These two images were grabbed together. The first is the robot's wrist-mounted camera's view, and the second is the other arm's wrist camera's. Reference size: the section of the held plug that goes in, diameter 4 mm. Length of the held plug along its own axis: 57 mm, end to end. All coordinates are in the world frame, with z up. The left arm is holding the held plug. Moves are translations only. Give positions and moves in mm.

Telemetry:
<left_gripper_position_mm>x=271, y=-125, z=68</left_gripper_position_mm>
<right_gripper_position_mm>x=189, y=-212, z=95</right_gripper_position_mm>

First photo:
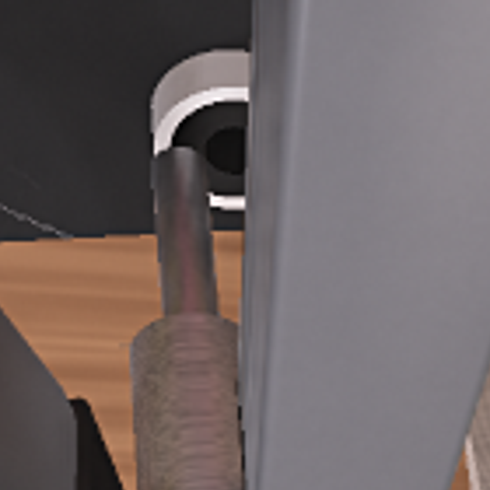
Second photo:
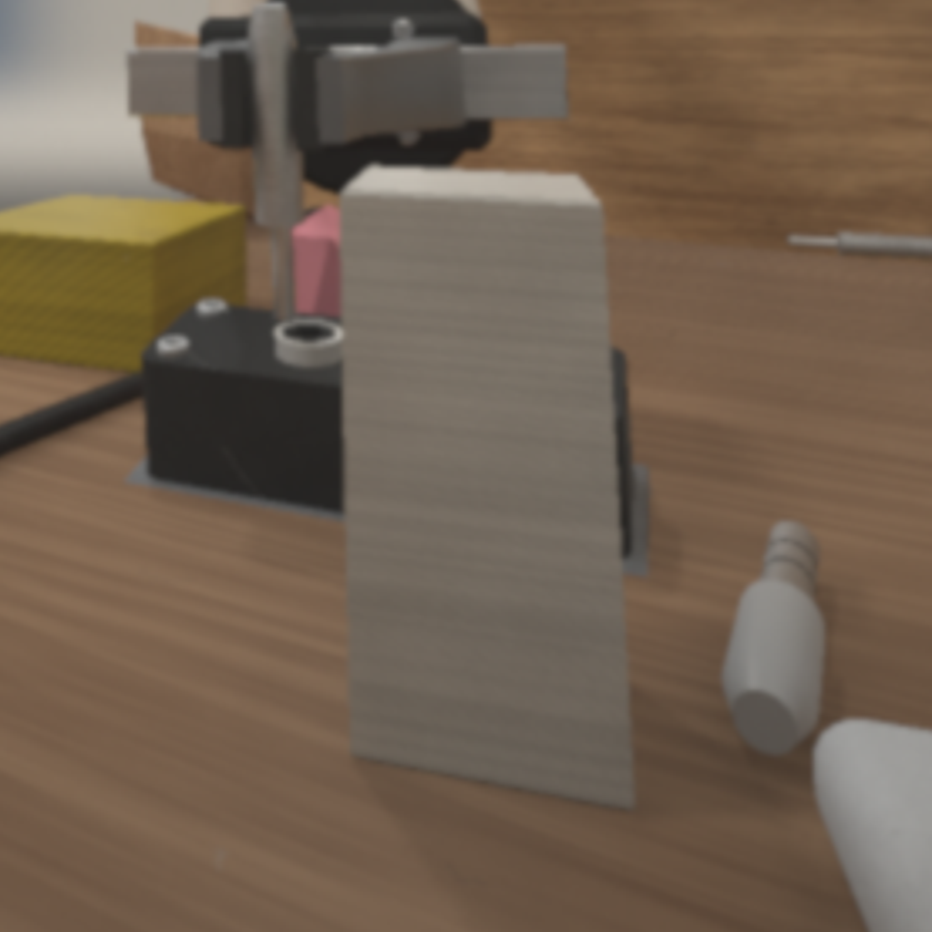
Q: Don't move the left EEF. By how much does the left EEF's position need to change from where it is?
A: x=0, y=0, z=0
